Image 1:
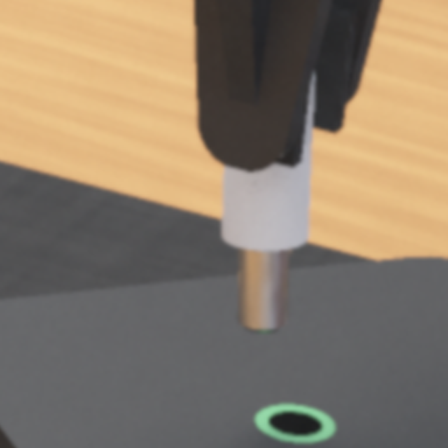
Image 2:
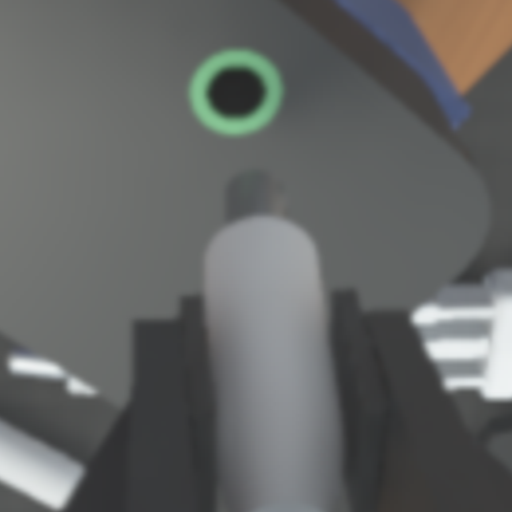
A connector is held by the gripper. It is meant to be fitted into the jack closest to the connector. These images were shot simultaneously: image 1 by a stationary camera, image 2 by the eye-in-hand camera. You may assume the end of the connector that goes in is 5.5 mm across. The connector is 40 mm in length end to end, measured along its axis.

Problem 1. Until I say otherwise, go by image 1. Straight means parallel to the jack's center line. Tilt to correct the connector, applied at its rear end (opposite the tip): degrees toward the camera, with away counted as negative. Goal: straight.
4°
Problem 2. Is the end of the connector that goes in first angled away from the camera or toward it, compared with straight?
toward
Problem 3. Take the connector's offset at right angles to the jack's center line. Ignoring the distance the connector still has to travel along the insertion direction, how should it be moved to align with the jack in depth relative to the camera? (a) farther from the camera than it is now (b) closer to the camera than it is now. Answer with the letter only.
b
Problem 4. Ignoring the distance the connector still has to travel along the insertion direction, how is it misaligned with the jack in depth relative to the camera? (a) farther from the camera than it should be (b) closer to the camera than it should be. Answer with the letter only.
a
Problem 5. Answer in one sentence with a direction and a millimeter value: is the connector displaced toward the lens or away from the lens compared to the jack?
It is displaced 1.2 mm away from the lens.
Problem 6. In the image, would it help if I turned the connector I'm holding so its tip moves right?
No
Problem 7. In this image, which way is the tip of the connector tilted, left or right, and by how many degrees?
Right, 4 degrees
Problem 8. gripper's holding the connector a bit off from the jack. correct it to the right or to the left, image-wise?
to the right
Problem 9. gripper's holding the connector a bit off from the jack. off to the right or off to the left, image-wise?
to the left
